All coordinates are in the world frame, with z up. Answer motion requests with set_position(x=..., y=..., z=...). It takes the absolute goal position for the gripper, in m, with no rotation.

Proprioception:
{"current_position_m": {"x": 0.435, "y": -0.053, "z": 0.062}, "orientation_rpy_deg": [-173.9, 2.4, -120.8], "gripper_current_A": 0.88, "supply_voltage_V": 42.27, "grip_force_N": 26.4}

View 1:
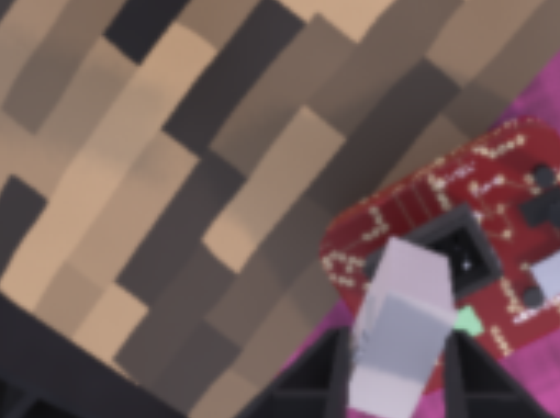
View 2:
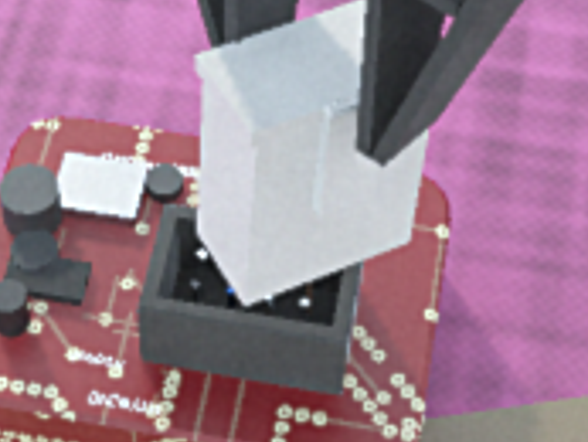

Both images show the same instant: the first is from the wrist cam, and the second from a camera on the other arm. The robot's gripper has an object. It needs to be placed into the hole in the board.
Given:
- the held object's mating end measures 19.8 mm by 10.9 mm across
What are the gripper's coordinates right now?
{"x": 0.435, "y": -0.053, "z": 0.062}
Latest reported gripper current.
0.88 A
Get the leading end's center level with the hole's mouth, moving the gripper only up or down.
set_position(x=0.435, y=-0.053, z=0.050)
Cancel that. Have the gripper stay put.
set_position(x=0.435, y=-0.053, z=0.062)
